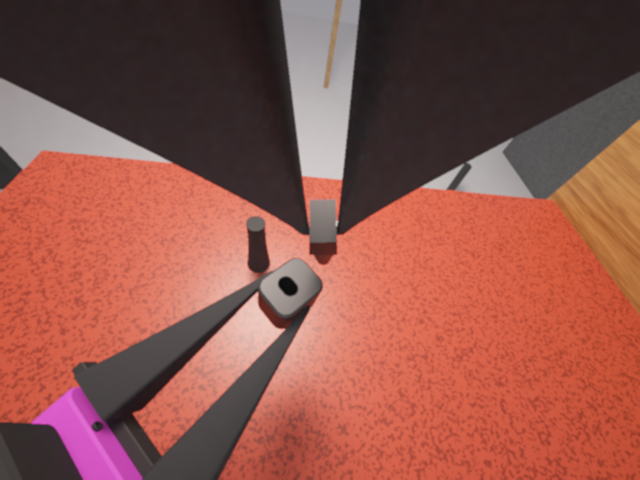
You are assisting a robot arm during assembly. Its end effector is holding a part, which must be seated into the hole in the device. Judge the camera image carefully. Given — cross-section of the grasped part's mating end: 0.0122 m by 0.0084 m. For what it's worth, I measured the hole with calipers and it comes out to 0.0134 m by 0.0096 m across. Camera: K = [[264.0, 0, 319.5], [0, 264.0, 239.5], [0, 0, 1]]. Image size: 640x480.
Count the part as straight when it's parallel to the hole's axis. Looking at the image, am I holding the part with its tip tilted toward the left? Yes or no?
No
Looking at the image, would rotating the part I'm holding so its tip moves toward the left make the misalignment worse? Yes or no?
No
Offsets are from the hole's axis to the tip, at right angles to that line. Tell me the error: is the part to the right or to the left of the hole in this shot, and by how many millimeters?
To the right, 13.5 millimeters
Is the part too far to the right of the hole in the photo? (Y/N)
Y
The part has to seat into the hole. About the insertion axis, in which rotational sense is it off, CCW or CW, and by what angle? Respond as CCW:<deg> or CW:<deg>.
CW:41
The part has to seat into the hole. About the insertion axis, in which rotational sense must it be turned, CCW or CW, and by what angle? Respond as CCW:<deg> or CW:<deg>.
CCW:41
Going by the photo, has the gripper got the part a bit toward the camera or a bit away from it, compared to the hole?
A bit away from the camera, 26.4 mm.
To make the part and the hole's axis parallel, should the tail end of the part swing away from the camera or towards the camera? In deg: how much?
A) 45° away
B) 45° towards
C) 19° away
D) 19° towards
C
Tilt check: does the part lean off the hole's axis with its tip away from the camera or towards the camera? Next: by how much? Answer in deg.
19° away
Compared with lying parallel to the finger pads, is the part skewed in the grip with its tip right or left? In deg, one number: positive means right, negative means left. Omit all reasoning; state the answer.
0
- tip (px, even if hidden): (323,256)
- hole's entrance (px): (288,286)
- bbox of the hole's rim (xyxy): [277, 276, 298, 296]
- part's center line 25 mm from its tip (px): (323,245)
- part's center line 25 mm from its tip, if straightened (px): (332,234)
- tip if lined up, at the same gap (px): (288,284)
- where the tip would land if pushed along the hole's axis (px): (322,257)
